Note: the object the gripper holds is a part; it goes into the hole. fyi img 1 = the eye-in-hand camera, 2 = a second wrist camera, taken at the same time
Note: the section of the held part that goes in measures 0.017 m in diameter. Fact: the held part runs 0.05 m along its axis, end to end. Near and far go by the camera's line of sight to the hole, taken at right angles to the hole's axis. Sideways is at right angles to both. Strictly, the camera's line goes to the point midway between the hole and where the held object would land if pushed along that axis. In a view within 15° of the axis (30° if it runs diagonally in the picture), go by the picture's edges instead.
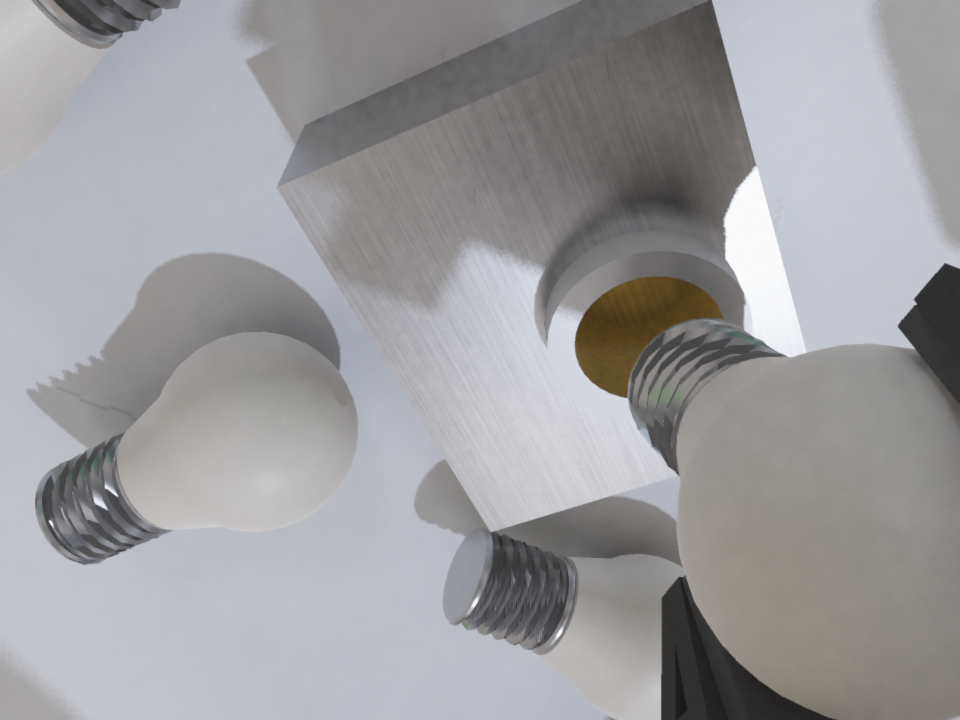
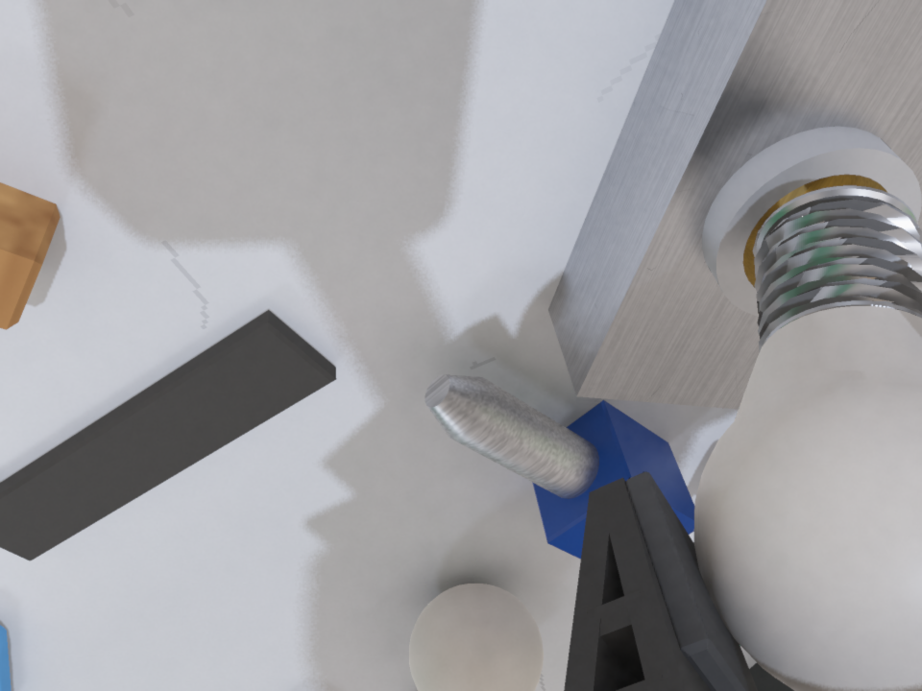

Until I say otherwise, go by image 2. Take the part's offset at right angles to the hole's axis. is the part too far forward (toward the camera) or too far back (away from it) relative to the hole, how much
too far forward, 4.8 mm
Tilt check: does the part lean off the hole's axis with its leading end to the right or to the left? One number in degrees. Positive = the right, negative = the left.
20.0
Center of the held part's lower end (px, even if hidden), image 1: x=694, y=385
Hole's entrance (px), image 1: x=649, y=340
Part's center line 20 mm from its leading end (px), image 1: x=773, y=452
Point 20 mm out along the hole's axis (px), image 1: x=680, y=452
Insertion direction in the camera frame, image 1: [0.00, -0.59, 0.81]
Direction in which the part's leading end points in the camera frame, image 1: [-0.14, -0.29, 0.95]
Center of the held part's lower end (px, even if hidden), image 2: x=834, y=239
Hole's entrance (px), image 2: x=817, y=240
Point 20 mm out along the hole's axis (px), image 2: x=905, y=355
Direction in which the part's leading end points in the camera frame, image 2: [0.18, -0.78, 0.60]
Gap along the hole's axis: 5.9 mm
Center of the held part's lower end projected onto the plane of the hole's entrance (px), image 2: x=810, y=209
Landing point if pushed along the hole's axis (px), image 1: x=684, y=355
